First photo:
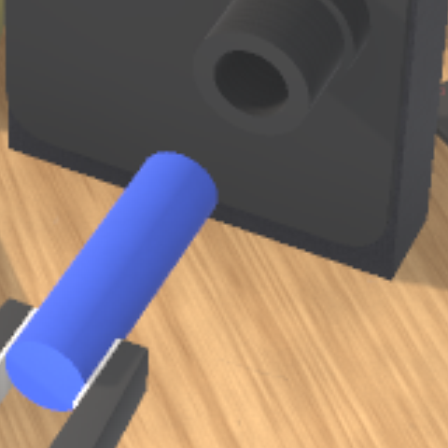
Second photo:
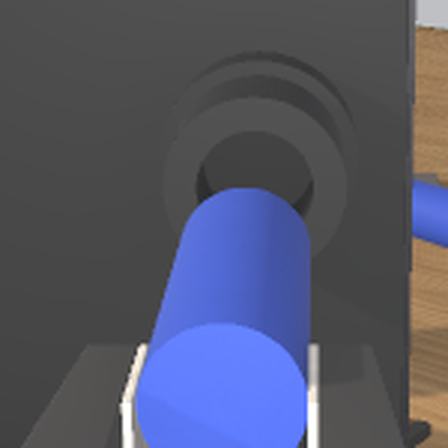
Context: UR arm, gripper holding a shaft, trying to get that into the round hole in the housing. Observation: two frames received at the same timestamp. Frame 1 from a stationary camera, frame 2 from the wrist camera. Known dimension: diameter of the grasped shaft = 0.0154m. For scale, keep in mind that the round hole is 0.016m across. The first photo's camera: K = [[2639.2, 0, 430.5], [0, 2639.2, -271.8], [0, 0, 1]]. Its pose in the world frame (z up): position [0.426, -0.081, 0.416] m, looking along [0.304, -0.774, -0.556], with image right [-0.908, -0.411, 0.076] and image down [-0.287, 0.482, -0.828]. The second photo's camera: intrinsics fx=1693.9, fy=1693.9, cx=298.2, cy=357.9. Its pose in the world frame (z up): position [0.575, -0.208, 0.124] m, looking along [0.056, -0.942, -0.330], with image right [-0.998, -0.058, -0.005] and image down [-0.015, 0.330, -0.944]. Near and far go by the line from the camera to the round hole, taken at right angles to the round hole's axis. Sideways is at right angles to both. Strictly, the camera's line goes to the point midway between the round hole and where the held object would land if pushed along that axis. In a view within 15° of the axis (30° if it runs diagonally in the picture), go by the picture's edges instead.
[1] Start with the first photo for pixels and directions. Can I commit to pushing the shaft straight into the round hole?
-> Yes. It's lined up and straight, so slide it straight in.
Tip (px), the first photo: [179, 185]
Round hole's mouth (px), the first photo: [250, 83]
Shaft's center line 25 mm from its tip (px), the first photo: [117, 273]
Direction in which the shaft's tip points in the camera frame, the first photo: [0.37, -0.49, 0.79]
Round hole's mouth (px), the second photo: [254, 189]
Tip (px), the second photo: [245, 251]
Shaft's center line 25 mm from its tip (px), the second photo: [236, 315]
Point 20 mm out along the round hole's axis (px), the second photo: [249, 227]
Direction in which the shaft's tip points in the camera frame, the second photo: [0.01, -0.33, 0.95]
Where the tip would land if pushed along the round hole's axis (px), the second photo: [254, 189]
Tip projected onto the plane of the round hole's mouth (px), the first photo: [250, 83]
